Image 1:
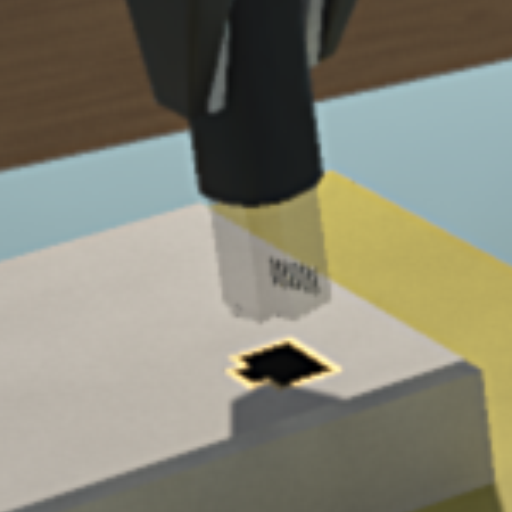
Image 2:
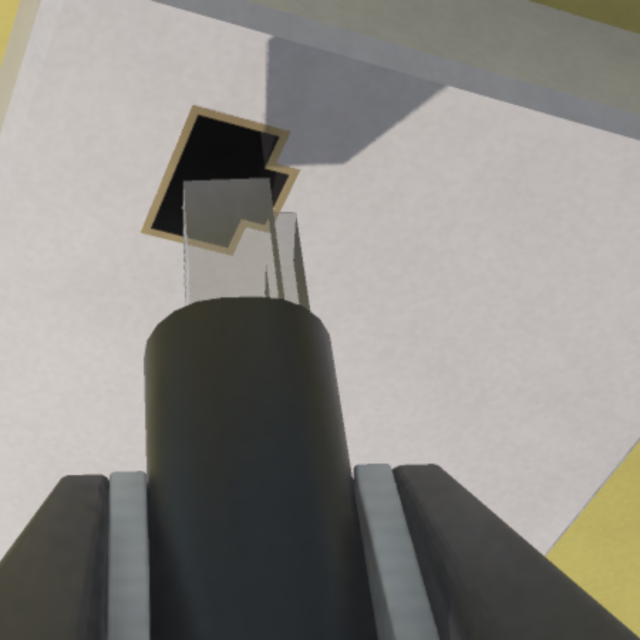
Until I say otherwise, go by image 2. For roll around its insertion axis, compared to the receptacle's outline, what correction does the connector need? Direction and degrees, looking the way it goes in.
Clockwise 19.9°

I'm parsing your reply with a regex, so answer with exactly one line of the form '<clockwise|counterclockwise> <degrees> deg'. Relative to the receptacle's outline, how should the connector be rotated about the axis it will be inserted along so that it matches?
clockwise 19.9 deg

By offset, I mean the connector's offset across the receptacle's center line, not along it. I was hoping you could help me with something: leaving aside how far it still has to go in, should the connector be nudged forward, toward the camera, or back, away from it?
back
